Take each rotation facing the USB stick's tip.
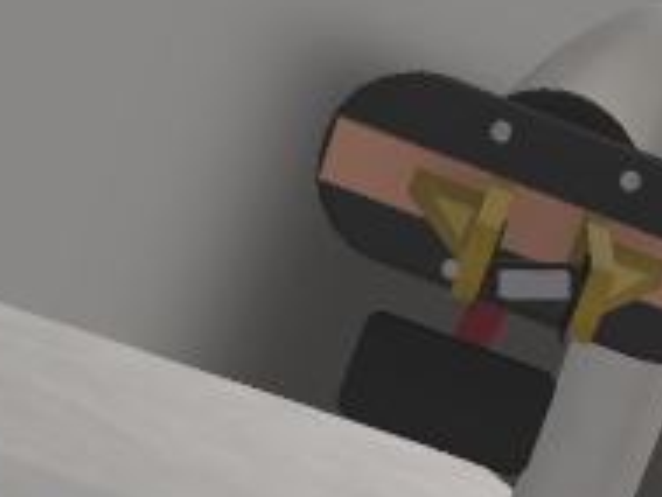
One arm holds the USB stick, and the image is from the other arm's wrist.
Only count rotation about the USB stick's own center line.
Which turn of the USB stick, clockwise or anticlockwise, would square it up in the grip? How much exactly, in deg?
19.6° clockwise
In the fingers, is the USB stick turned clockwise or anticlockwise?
Anticlockwise
